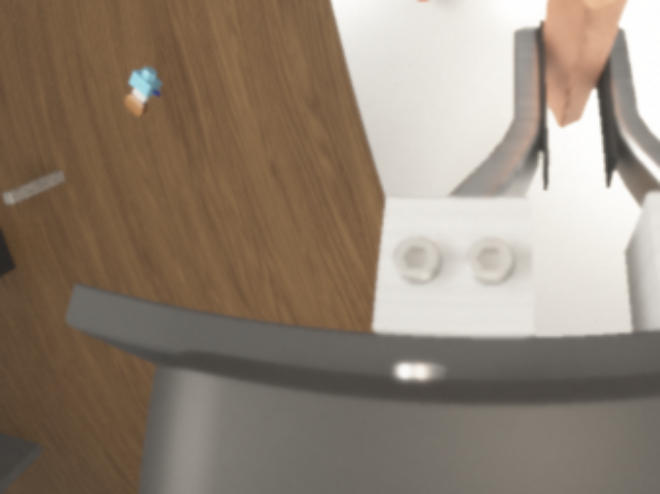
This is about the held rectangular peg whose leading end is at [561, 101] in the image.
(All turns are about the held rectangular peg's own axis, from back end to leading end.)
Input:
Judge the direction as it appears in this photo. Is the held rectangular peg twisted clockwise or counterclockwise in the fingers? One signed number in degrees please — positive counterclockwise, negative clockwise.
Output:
22
